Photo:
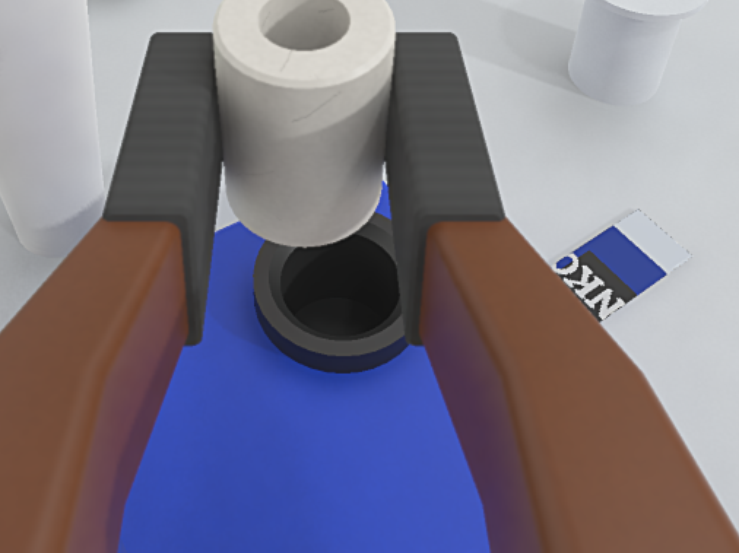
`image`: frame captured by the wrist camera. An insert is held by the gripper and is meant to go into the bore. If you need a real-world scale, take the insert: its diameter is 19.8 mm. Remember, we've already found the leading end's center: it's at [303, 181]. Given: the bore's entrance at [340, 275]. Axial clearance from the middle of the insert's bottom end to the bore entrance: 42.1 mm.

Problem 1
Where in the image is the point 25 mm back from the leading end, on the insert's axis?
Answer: [303, 35]
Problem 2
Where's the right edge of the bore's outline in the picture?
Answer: [401, 277]
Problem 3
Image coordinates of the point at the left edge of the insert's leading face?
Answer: [225, 179]
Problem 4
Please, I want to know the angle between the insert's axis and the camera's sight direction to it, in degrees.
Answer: 39°
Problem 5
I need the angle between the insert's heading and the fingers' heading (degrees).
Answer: 79°
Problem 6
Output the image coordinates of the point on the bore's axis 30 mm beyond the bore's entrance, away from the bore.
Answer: [346, 157]
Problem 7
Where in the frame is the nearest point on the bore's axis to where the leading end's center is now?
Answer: [349, 99]
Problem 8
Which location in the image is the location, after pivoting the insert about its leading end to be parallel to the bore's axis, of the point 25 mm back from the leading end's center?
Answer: [303, 35]
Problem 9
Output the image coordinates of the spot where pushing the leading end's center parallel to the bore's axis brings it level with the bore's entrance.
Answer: [302, 354]
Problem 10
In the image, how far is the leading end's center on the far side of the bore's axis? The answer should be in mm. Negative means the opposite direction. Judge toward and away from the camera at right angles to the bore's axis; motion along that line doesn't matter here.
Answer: -15
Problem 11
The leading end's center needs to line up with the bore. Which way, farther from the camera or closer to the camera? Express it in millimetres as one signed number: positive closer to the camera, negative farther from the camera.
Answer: -15
